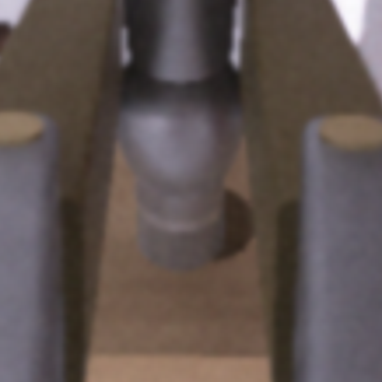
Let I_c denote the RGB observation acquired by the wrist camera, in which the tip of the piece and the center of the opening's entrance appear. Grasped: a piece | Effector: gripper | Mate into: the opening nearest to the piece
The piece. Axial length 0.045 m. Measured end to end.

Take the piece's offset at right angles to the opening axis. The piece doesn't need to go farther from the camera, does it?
Yes, it does.
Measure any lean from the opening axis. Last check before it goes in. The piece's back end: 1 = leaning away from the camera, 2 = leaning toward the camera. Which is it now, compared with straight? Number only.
1
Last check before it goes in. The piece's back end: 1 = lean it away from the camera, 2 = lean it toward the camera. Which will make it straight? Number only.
2
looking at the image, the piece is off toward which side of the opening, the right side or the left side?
the left side
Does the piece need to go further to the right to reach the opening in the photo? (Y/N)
Y
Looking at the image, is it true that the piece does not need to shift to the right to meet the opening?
No
